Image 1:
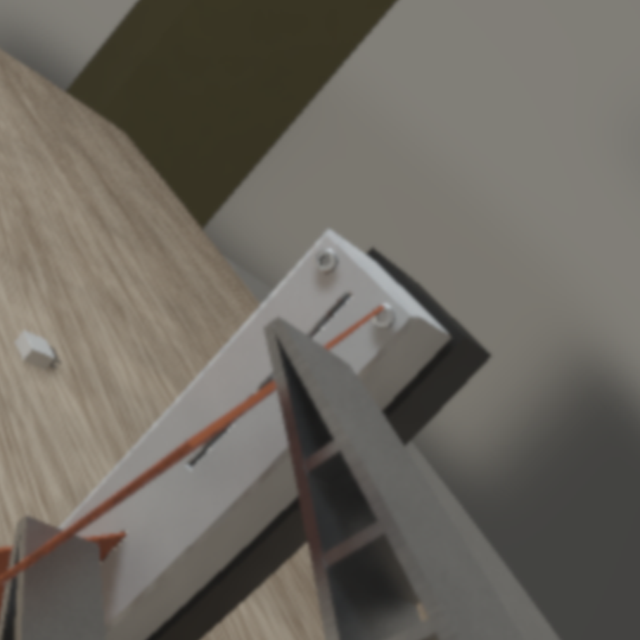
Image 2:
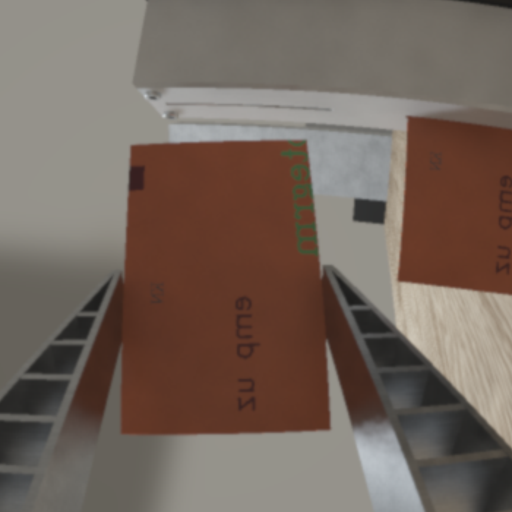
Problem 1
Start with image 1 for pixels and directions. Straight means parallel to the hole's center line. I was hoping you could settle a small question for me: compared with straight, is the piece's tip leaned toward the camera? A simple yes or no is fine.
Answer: No

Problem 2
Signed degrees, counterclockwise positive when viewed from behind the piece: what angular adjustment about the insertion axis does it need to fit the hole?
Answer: +12

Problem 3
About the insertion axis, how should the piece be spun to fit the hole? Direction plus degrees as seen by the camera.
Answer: CCW 12°

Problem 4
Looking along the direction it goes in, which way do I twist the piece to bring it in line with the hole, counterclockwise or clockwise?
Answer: Twist it 12° counterclockwise.

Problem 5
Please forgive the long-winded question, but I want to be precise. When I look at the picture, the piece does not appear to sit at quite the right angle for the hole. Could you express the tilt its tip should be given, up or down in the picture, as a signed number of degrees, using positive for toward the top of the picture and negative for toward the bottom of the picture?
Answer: -17°

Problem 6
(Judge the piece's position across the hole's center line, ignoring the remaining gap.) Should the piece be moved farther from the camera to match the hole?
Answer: Yes

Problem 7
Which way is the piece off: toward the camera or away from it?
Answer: Toward the camera, 9.6 mm.

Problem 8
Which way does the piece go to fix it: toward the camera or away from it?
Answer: Away from the camera, 9.6 mm.
